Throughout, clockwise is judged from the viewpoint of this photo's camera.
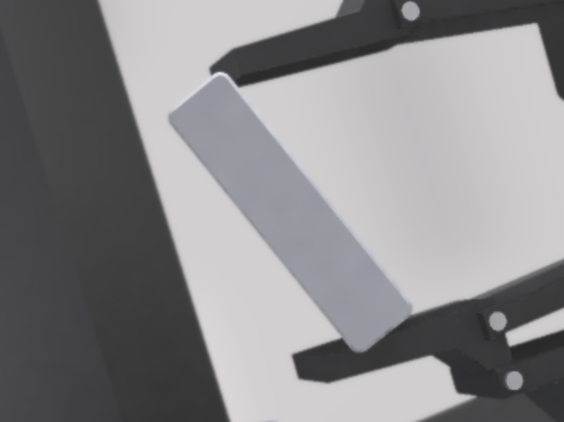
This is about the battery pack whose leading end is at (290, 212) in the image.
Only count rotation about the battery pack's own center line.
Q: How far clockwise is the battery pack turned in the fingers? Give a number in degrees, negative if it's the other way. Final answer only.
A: -22.9
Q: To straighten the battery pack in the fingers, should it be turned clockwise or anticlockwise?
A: clockwise
